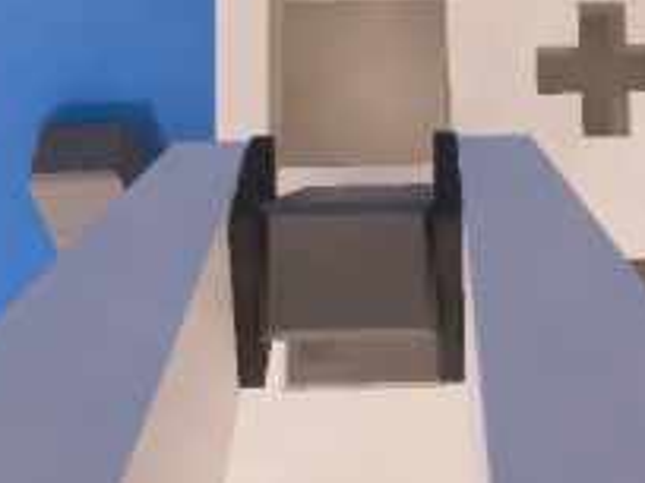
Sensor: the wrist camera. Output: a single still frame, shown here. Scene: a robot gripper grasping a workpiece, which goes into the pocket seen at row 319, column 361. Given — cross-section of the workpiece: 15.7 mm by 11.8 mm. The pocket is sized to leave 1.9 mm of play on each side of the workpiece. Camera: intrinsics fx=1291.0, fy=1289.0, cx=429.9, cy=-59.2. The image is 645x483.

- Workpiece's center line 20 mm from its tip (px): [363, 244]
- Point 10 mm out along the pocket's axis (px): [357, 330]

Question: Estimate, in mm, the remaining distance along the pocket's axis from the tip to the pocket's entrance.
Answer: Hard to tell from nearly end-on: about 0 to 18 mm. A side view would settle it.
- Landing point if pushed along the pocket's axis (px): [371, 230]
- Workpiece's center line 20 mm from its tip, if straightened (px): [363, 243]

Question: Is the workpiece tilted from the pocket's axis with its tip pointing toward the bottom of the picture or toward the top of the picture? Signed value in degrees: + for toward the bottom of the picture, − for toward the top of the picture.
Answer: 0

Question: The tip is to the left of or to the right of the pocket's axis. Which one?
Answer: Right

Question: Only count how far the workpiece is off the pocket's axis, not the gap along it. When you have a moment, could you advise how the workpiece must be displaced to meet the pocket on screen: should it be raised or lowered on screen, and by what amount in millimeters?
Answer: Lowered, 11 mm

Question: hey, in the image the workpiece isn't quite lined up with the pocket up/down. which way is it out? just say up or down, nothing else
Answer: up
